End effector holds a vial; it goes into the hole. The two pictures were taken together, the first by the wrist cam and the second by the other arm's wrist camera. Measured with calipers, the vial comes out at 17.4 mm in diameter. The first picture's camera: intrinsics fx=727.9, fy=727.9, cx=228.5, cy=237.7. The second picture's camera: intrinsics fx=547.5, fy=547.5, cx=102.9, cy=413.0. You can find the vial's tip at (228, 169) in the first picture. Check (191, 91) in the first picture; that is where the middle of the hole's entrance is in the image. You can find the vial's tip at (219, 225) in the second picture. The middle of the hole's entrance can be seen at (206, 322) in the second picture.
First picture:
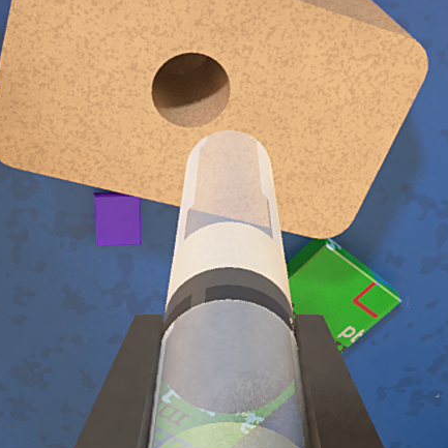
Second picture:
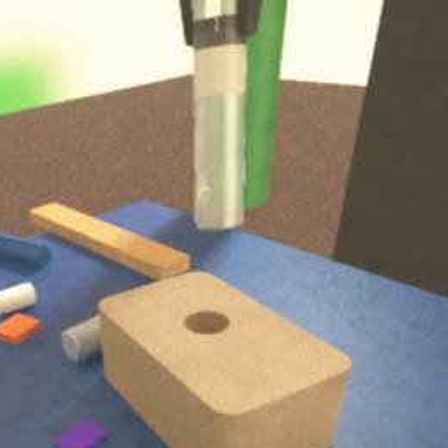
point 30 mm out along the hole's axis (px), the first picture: (204, 142)
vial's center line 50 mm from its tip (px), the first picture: (228, 296)
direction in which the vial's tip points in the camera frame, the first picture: [0.00, -0.45, 0.89]
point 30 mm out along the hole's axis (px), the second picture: (209, 256)
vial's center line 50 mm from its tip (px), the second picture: (219, 72)
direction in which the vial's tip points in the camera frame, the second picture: [0.10, 0.88, 0.47]
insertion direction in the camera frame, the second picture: [0.08, 0.78, 0.63]
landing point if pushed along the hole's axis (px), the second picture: (213, 324)
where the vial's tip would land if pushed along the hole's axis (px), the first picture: (204, 90)
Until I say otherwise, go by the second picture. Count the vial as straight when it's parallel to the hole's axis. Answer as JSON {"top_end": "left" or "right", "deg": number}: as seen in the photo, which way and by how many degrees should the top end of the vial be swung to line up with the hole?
{"top_end": "right", "deg": 3.1}
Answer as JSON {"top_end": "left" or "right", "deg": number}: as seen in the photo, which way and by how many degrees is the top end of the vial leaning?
{"top_end": "left", "deg": 3.1}
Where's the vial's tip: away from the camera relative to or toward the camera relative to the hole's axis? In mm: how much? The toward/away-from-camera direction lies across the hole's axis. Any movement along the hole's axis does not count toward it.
toward, 1.9 mm
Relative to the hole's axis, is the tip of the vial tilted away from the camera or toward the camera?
toward
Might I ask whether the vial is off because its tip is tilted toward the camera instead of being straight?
Yes
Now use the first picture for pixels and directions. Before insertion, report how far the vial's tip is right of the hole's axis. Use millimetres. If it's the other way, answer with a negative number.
+3.4
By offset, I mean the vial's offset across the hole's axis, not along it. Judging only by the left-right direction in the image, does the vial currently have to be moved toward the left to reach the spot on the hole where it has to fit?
Yes
